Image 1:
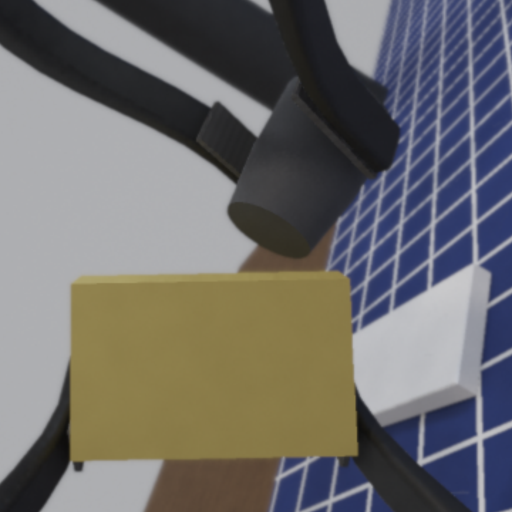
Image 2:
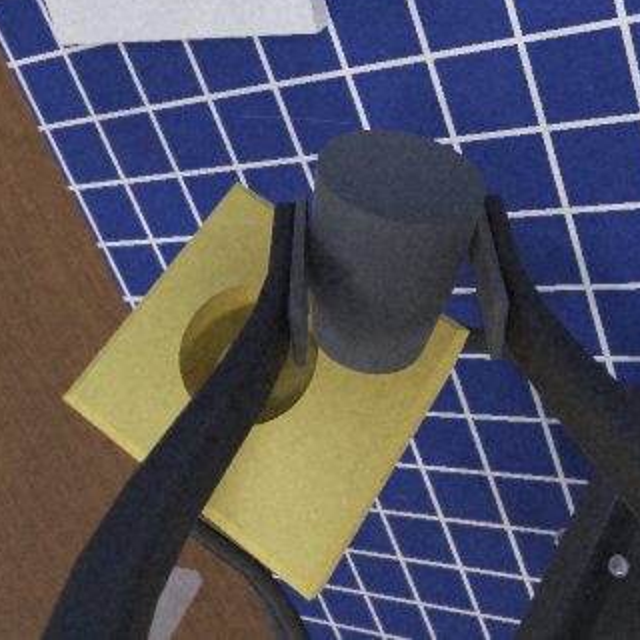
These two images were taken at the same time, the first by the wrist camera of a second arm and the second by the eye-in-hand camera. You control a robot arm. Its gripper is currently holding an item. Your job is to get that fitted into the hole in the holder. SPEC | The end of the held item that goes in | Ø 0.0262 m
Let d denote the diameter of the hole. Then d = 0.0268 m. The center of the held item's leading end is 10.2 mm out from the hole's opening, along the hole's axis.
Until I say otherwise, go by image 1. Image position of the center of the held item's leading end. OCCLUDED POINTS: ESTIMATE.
[267, 231]
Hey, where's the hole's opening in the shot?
[201, 284]
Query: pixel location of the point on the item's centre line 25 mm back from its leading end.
[319, 145]
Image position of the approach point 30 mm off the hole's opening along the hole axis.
[199, 167]
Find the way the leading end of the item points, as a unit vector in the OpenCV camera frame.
[-0.52, 0.82, -0.24]
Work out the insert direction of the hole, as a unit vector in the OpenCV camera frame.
[0.02, 1.00, -0.09]
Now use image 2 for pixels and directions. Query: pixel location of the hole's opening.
[248, 351]
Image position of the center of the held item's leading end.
[368, 330]
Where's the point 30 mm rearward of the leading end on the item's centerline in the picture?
[396, 192]
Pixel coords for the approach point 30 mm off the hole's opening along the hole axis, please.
[224, 308]
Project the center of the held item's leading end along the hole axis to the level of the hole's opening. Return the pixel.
[368, 343]
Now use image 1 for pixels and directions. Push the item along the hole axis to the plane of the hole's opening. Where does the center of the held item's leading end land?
[268, 277]
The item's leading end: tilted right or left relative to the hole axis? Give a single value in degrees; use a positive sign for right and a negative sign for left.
-31
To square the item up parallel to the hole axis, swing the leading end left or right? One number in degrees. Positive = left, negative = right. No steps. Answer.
-31
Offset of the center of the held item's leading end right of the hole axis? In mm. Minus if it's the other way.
15.7
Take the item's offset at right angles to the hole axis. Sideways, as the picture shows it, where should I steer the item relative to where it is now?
Further left
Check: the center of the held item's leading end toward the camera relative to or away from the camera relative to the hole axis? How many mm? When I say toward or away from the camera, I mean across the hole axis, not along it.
Toward, 16.9 mm
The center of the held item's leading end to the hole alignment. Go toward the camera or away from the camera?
Away
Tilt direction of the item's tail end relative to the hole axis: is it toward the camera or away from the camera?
Away
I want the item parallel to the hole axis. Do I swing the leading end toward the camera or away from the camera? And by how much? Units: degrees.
Away, 14 deg
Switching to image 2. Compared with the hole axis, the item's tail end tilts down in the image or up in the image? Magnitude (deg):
Up, 32 deg
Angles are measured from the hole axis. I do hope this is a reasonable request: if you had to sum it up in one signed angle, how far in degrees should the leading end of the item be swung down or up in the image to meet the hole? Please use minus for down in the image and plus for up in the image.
+32°
